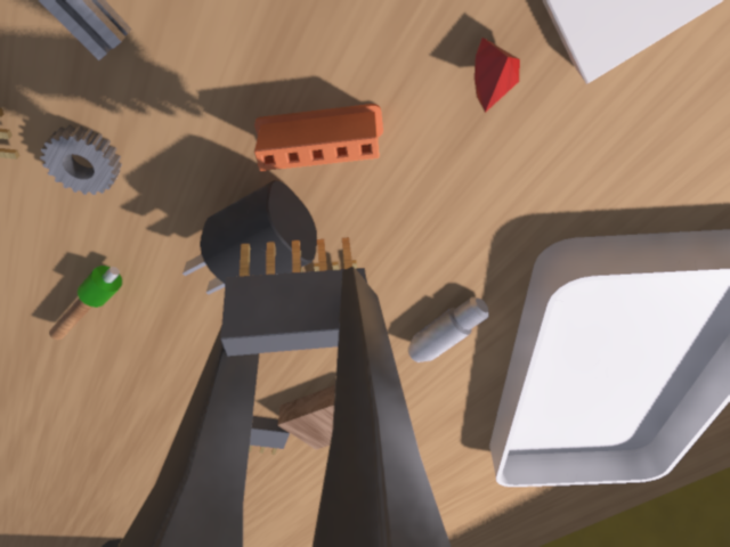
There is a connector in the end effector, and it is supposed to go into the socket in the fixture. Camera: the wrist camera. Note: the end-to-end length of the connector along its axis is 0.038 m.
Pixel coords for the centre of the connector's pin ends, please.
(296, 243)
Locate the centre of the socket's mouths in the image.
(316, 154)
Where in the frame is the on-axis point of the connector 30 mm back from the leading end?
(298, 319)
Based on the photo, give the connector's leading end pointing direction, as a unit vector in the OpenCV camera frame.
[-0.11, -0.76, 0.64]
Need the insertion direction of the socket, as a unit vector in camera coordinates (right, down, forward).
[-0.02, -0.71, 0.71]
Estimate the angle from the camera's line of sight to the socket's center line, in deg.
32°
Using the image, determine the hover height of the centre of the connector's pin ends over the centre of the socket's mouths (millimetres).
21.0 mm
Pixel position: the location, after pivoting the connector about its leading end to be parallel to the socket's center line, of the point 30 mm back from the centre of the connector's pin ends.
(287, 314)
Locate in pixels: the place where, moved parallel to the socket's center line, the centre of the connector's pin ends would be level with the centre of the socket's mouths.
(300, 203)
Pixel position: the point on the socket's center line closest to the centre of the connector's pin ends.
(313, 193)
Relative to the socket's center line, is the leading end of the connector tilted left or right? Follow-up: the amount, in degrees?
Left, 6°
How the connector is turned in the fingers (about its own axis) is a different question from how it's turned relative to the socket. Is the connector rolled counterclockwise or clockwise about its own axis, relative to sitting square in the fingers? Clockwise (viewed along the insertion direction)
Clockwise
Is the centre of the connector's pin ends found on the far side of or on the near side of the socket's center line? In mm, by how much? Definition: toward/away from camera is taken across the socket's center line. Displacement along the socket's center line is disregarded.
Far side, 20.4 mm
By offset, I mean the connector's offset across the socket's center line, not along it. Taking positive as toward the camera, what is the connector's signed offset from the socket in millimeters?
-20.4 mm
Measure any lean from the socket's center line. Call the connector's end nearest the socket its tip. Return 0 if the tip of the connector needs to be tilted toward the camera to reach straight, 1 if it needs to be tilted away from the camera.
1
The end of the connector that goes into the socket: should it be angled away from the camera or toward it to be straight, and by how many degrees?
Away from the camera, 4°
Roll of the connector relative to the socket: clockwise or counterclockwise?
Clockwise
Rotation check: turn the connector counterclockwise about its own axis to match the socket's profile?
Yes
